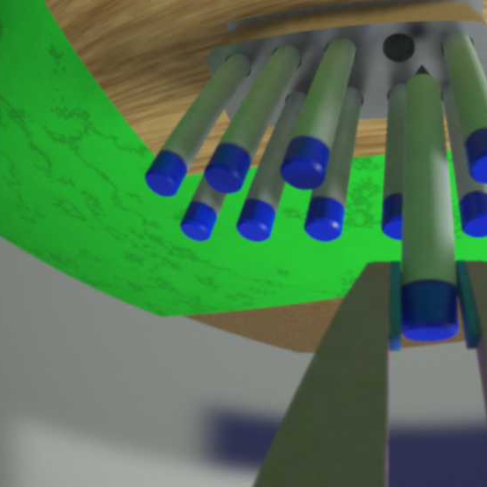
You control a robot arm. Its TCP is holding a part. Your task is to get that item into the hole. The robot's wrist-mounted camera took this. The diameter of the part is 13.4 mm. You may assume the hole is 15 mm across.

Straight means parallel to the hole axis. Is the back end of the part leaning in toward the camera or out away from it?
away

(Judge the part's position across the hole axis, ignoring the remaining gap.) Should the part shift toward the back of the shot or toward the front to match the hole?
Toward the front

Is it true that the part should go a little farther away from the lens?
No

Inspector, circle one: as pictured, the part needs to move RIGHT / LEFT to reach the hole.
Left

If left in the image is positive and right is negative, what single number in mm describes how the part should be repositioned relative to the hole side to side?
+9.8 mm
